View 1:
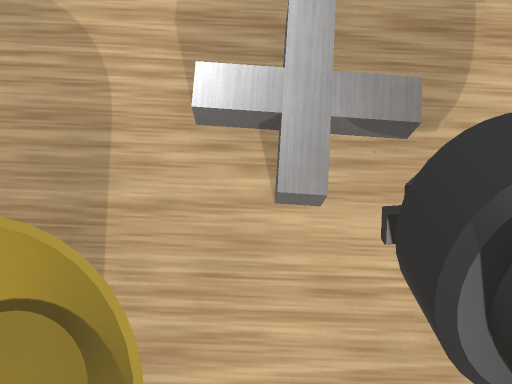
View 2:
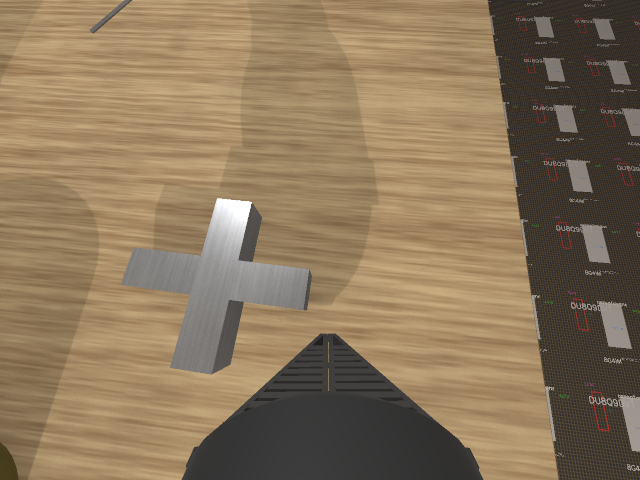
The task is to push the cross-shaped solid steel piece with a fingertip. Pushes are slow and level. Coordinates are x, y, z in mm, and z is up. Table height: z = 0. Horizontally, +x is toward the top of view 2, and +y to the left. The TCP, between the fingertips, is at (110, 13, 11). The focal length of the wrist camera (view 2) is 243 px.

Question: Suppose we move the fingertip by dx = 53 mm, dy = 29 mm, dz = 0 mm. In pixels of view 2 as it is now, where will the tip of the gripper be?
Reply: (280, 245)

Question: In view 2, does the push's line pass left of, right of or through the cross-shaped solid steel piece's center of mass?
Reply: Right of it

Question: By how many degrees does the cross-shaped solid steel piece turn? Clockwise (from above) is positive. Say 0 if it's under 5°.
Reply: -34
